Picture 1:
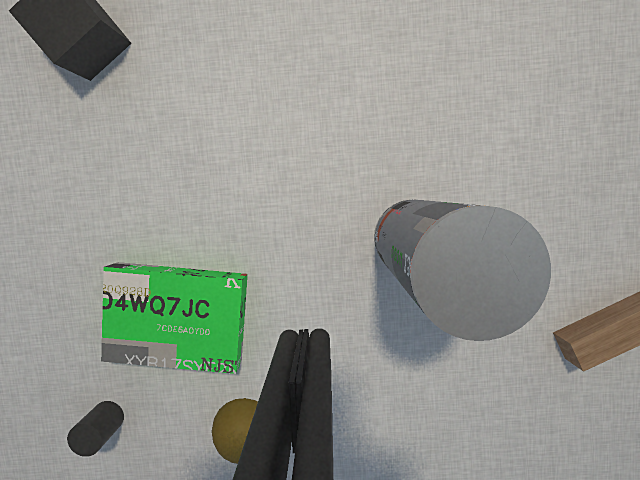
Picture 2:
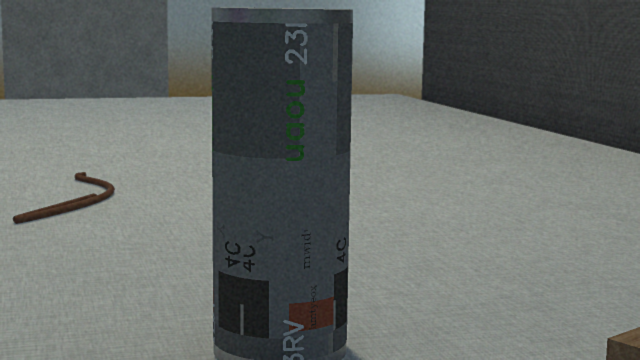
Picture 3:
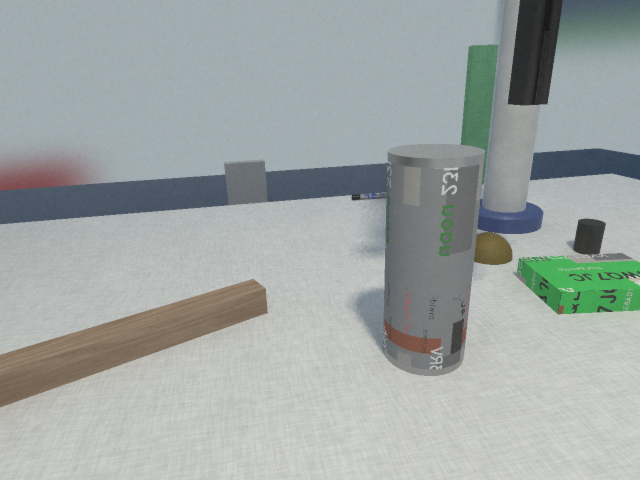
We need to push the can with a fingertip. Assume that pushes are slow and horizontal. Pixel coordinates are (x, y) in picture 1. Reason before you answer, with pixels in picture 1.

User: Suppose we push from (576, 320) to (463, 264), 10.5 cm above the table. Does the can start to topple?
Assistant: Center of mass: (436, 250)
The push is 10.5 cm up, and the edge of the base is 2.6 cm past the center of mass.
Tipping takes table friction over about 0.2, and most tables have more.
Answer: Yes
